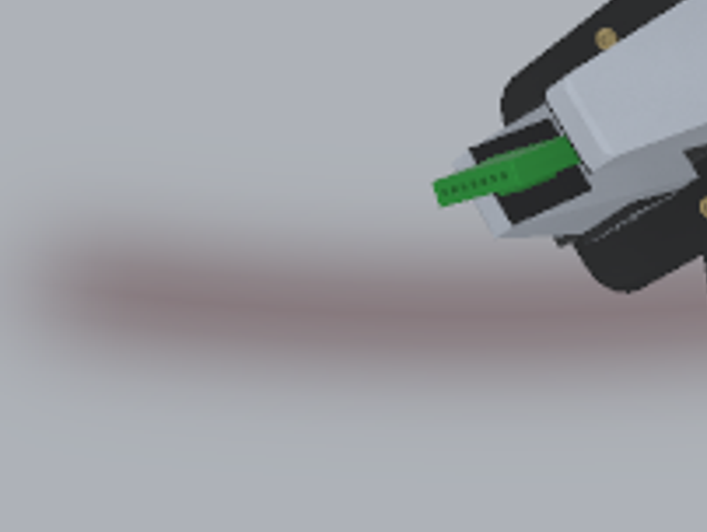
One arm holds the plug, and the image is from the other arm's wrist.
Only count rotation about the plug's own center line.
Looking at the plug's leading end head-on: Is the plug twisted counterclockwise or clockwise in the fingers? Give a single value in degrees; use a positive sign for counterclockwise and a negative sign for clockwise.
-14.8
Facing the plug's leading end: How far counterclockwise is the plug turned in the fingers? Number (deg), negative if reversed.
-14.8
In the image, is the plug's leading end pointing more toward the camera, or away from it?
Toward
